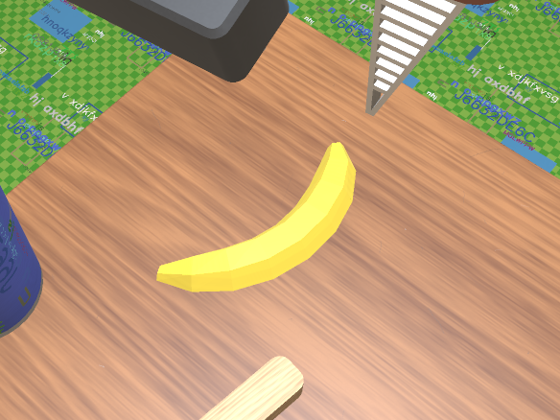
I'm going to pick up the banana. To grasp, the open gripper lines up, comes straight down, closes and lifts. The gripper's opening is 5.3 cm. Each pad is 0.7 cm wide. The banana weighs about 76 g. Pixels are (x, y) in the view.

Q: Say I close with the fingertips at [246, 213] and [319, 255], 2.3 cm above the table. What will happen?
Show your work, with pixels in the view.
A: Way in: clear.
The fingers overlap it by 0.4 cm from their tips.
They meet a corner or a slope.
That's too steep for friction to hold.
Answer: It slips out of the fingers as they lift.
